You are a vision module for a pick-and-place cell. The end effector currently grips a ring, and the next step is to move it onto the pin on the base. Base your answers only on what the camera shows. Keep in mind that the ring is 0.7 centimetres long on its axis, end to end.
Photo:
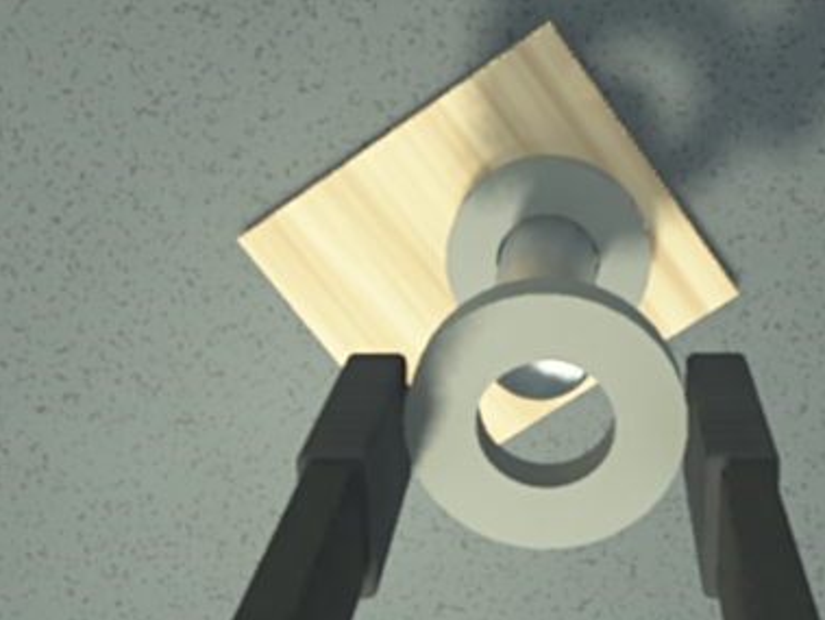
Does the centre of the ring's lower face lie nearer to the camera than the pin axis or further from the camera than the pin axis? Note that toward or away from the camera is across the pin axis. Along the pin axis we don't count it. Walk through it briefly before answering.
Leading end at x=547, y=403, pin at x=539, y=352
Gap along the axis ≈ 11.8 mm
Pushed straight on, it lands at x=549, y=369
Its miss has a component of 16.2 px further from the camera
Scale that way ≈ 5.43 px/mm
Offset = 16.2 / 5.43 = 3.0 mm
So: Further
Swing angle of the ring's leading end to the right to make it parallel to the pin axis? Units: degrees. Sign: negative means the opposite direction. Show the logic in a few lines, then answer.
Leading end at x=547, y=403
10 mm back along its center line: x=545, y=436
If it were straight, that would be at x=545, y=436
The difference has a component of 0.0 px to the left
At about 6.73 px/mm, that's 0.0 / 6.73 = 0.0 mm
Its rear end leans asin(0.0 / 10) = 0° that way
So: 0
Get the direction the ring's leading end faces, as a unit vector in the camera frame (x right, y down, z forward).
[0.00, -0.27, 0.96]
